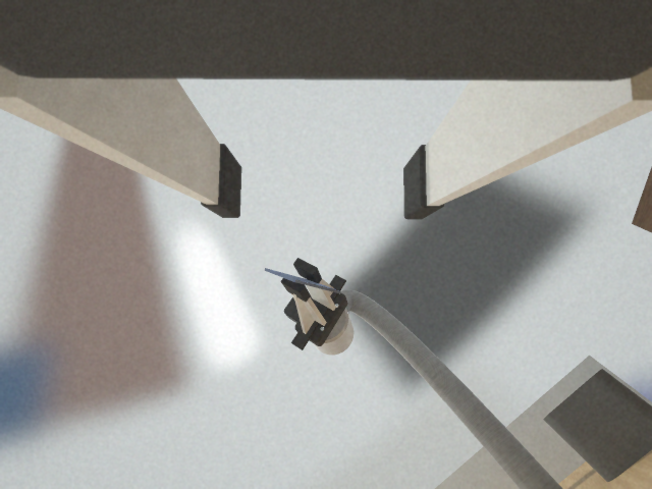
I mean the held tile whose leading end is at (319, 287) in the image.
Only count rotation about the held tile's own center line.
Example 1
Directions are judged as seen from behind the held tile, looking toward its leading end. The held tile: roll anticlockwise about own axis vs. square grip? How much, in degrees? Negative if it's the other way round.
-23
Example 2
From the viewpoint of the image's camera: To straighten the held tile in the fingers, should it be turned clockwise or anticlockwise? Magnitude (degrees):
23° clockwise
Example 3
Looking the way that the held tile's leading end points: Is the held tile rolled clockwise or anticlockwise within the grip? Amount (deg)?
23° clockwise
